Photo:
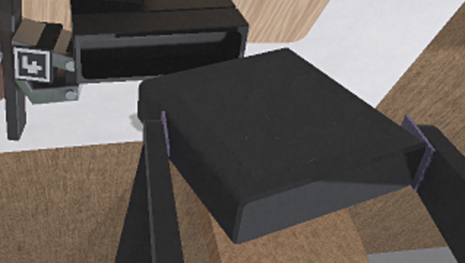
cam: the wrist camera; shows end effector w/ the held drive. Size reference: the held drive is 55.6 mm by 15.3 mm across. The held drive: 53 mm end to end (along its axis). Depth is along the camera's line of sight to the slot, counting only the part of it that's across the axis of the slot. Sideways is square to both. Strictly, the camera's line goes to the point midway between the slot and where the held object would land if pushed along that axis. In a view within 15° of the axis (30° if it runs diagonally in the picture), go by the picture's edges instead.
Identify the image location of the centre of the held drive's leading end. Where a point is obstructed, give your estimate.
[214, 81]

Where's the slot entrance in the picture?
[160, 55]

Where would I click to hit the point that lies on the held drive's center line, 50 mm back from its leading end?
[324, 184]

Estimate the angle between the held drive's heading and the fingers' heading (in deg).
23°

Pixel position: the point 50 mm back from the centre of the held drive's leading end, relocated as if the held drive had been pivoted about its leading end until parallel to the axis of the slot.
[271, 195]

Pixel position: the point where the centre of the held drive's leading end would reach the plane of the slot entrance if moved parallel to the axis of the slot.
[199, 52]

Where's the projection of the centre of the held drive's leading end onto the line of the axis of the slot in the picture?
[171, 85]

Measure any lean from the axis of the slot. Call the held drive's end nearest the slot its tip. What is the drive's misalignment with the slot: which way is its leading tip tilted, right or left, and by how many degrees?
Left, 15 degrees

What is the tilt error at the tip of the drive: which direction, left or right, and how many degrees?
Left, 15°
